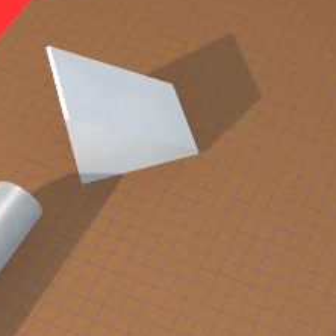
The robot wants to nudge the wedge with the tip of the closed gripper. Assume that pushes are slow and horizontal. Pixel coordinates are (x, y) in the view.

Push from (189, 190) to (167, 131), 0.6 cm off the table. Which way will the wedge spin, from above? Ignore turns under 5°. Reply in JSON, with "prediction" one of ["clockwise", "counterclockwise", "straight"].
{"prediction": "counterclockwise"}
